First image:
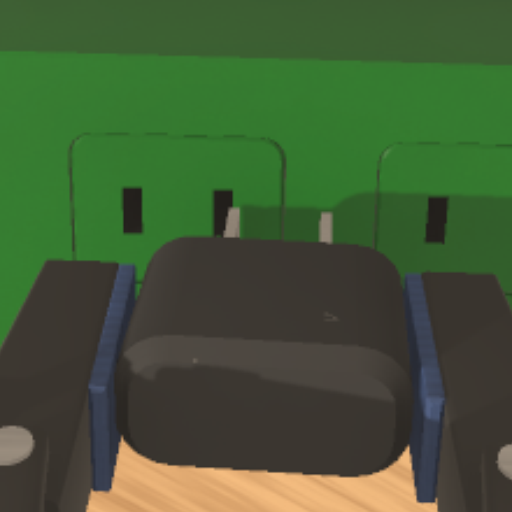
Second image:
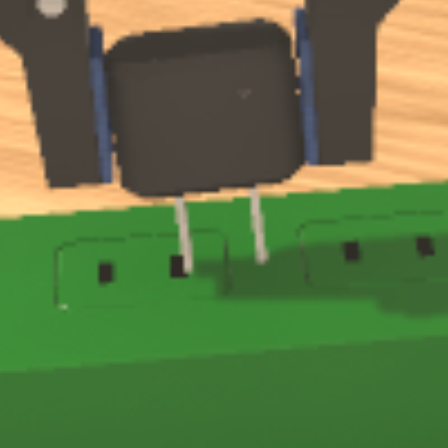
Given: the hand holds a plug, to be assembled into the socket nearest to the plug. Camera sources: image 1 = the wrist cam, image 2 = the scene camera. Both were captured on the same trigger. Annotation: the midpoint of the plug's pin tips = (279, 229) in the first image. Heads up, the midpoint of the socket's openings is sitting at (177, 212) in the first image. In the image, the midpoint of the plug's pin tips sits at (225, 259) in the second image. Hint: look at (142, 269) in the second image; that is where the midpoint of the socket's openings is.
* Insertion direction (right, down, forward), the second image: [0.08, 0.91, 0.40]
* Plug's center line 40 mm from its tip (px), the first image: (261, 411)
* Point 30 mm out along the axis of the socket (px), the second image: (127, 115)

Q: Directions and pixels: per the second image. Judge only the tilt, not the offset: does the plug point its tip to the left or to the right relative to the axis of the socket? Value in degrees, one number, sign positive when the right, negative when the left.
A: 2

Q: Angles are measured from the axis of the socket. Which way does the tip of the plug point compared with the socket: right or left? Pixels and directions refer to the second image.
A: Right

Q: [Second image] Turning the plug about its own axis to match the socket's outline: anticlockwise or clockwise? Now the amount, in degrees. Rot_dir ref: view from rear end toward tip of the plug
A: 0 deg
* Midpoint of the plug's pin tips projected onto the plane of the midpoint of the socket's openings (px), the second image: (225, 266)
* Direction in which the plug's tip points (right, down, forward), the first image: [0.07, -0.32, 0.94]
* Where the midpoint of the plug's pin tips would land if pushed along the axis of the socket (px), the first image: (280, 224)

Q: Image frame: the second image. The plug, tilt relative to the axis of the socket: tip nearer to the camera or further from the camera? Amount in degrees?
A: Nearer, 2 deg

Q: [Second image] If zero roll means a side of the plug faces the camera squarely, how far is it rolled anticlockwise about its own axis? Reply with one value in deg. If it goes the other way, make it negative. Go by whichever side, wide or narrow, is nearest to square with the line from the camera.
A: -1
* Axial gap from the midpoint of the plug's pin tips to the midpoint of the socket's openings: 1 mm

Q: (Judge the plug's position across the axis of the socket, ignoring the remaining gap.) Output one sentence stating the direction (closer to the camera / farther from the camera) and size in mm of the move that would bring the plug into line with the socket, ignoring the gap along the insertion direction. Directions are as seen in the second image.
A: Move it 2 mm farther from the camera.

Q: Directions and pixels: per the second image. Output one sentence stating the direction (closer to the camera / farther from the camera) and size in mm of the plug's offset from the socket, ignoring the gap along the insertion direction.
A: The plug is 2 mm closer to the camera.

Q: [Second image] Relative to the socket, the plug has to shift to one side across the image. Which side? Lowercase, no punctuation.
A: left

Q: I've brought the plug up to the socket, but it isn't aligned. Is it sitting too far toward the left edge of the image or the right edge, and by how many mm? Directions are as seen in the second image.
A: The right edge, 14 mm
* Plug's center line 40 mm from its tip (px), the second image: (197, 47)
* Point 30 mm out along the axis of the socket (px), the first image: (153, 343)
